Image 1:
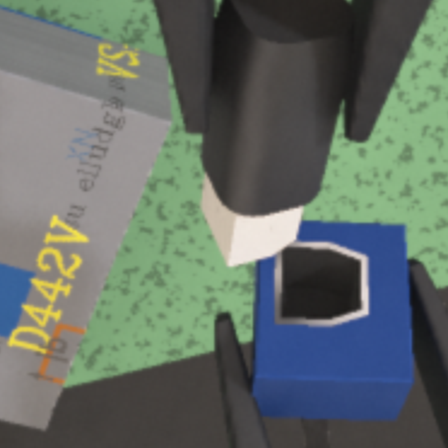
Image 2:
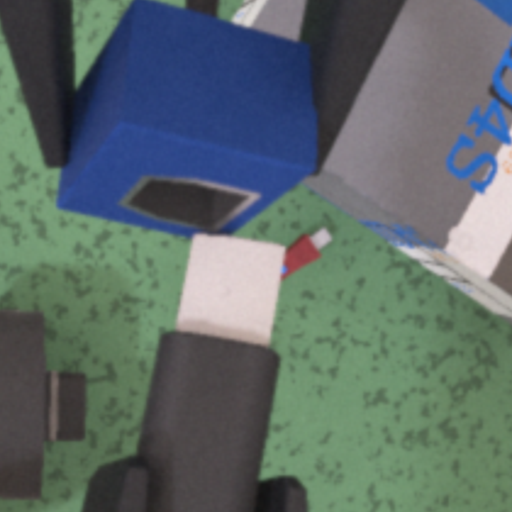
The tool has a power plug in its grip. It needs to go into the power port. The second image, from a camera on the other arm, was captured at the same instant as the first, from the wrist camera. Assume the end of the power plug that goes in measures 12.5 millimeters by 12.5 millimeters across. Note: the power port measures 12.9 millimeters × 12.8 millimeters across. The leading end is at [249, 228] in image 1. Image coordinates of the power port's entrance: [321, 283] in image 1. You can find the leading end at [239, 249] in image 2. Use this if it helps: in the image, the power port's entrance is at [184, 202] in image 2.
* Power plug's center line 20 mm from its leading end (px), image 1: [264, 145]
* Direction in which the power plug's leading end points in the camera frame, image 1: [-0.11, 0.70, 0.71]
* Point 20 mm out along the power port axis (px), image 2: [171, 352]
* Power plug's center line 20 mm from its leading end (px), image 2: [213, 389]
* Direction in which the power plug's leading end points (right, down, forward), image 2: [0.20, -0.92, 0.35]
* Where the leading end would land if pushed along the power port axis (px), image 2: [239, 241]
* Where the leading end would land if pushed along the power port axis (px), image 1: [249, 232]

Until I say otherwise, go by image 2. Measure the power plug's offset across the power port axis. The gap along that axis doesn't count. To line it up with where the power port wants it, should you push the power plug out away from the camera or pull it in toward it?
Pull in

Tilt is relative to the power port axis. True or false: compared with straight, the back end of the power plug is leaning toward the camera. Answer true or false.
false

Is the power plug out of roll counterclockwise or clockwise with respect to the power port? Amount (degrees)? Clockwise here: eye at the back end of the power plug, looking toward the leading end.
23° counterclockwise

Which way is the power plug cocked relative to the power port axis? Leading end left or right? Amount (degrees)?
6° right

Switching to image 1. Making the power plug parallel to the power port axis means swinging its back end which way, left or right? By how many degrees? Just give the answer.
3° left

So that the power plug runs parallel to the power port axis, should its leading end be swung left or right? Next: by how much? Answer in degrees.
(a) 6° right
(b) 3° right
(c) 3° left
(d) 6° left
b
